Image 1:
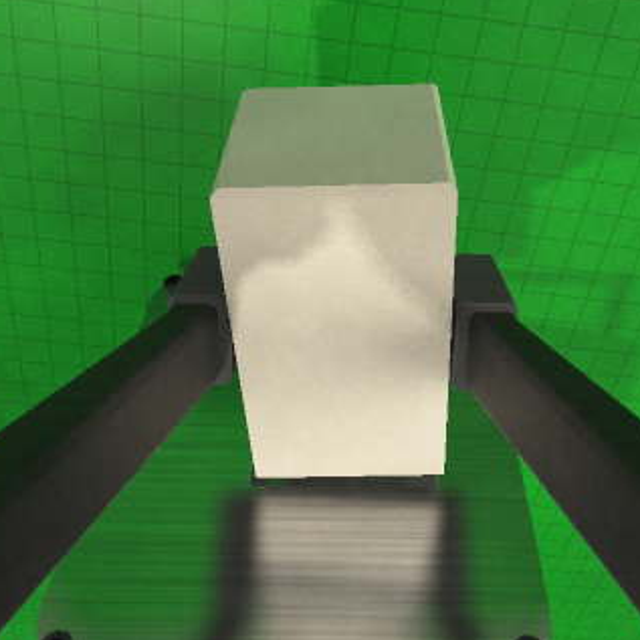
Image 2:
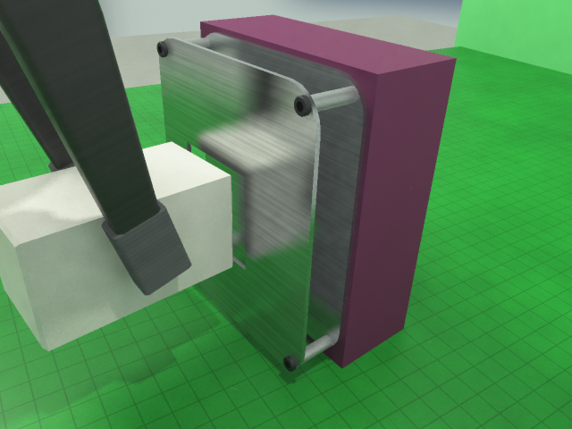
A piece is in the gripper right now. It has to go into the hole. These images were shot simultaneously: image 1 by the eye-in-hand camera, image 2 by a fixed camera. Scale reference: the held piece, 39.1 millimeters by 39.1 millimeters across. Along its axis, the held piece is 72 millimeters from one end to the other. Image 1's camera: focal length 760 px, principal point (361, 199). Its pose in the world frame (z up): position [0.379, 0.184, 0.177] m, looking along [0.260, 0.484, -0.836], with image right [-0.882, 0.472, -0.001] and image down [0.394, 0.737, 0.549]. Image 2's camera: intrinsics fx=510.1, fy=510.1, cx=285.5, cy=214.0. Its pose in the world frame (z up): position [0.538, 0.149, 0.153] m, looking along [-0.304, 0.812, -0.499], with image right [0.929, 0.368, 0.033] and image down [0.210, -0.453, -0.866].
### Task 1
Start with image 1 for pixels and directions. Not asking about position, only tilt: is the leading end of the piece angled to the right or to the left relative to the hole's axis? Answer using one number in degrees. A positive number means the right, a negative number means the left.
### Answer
3
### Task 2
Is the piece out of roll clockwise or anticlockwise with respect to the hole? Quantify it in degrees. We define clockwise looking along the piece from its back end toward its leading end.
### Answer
0°
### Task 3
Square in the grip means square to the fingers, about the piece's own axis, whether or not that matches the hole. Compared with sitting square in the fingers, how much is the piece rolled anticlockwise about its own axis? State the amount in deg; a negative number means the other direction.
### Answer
0
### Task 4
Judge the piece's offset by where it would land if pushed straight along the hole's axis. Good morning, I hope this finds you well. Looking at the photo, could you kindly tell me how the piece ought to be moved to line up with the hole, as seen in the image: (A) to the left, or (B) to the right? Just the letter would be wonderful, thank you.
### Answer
A
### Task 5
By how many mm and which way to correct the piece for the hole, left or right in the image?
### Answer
1.3 mm left
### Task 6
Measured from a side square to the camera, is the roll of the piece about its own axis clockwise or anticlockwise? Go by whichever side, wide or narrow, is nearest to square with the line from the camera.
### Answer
clockwise
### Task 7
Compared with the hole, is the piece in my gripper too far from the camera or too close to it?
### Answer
It's too close to the camera.
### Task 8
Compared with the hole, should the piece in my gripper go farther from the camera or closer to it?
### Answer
It should go farther from the camera.
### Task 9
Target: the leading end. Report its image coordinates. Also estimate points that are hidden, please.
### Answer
(351, 406)
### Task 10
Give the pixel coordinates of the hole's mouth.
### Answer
(345, 413)
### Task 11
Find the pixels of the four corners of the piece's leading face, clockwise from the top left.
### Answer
(278, 351), (425, 348), (437, 473), (263, 476)
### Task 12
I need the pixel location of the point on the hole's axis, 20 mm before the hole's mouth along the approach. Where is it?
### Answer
(346, 351)
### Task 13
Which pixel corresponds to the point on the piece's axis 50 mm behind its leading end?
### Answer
(341, 230)
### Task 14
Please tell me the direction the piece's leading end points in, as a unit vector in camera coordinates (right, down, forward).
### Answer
[0.03, 0.83, 0.55]
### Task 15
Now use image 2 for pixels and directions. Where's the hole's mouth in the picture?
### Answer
(215, 204)
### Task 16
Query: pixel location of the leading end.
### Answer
(204, 202)
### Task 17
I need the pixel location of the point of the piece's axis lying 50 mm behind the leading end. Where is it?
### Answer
(79, 246)
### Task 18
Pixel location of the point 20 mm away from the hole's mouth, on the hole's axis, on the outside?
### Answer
(170, 220)
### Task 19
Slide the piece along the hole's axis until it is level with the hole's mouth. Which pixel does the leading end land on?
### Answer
(213, 199)
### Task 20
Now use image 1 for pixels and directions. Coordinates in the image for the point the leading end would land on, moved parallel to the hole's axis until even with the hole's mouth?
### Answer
(351, 419)
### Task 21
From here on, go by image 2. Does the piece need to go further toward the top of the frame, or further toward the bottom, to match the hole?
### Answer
Further toward the bottom
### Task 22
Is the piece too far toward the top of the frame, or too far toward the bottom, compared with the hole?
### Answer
Too far toward the top
